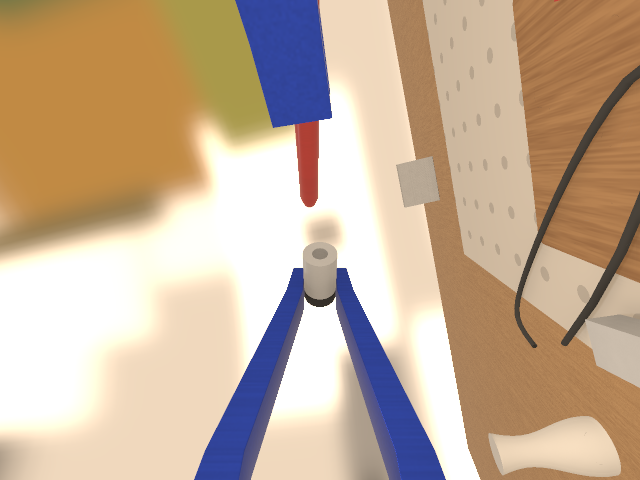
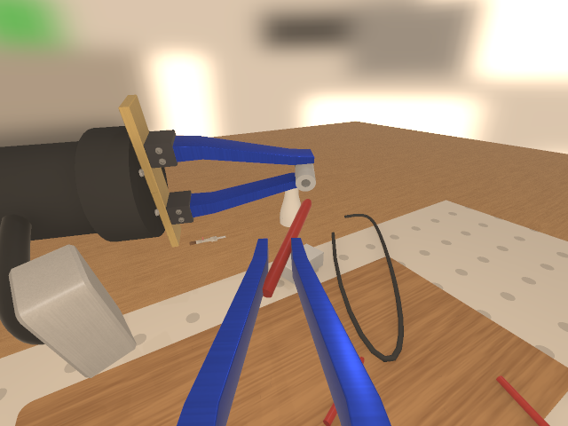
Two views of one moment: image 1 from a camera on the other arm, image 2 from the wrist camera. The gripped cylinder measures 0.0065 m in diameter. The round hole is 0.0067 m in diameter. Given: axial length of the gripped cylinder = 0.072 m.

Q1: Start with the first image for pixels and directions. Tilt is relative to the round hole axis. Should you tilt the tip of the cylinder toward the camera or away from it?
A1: toward

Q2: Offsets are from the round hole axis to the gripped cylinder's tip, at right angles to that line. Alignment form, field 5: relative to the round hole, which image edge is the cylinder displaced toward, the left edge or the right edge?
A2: Left edge
